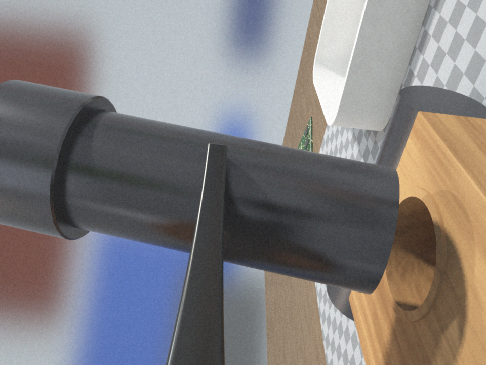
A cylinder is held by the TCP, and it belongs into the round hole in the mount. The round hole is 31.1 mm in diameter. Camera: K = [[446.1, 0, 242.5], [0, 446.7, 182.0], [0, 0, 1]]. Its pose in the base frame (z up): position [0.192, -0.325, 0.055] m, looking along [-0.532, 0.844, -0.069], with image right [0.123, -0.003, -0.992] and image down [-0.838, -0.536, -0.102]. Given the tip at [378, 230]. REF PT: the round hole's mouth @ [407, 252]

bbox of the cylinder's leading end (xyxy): [361, 168, 399, 294]
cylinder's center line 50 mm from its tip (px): [178, 187]
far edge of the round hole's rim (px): [385, 249]
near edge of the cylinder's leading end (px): [395, 228]
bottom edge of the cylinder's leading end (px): [366, 293]
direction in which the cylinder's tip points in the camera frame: [0.97, 0.20, -0.09]
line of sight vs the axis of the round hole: 65°
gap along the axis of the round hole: 1.44 cm
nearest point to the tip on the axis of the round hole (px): [356, 247]
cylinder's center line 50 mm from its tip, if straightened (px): [169, 210]

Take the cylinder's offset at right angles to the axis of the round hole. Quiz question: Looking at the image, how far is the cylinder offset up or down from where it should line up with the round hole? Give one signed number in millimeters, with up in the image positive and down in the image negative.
+5.0 mm

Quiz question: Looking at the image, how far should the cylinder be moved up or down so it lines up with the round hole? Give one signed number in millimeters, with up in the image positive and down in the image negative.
-5.0 mm

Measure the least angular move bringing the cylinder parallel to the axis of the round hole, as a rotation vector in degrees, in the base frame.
[11, 0, 0]

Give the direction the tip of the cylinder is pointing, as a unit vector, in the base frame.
[0.00, -0.19, -0.98]

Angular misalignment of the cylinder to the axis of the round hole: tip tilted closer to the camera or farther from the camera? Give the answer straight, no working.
closer

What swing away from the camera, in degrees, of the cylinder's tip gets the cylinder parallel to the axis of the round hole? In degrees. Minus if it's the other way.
9

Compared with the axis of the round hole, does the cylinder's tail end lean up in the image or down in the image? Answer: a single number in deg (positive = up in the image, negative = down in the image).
7

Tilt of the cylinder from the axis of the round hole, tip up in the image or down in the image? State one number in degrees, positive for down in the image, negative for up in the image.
7

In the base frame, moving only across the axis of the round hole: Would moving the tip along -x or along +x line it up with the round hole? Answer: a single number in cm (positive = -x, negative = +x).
1.32

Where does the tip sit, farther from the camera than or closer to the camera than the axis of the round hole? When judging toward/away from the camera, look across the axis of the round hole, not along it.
closer

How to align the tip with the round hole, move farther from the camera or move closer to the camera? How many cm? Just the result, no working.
farther, 1.52 cm
